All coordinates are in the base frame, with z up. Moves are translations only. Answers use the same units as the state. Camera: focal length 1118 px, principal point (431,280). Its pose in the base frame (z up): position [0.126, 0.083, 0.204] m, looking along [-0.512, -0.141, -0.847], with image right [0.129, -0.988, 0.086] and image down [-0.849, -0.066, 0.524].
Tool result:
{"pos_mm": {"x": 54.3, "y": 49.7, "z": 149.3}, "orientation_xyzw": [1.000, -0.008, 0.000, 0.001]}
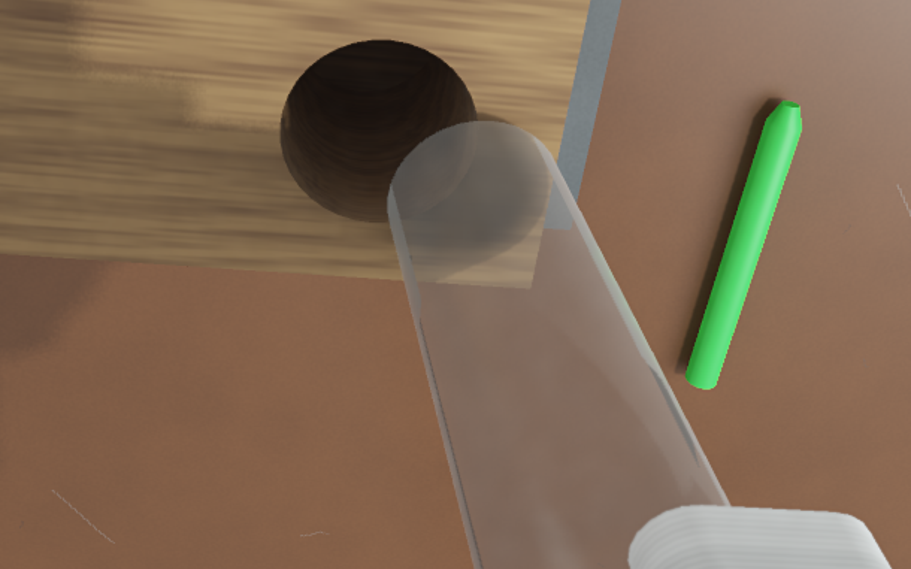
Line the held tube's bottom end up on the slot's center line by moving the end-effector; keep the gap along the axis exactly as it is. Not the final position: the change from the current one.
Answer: {"x": 6.6, "y": 13.2, "z": 0.0}
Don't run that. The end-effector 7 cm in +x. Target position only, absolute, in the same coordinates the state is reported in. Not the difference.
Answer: {"x": 124.3, "y": 49.7, "z": 149.3}
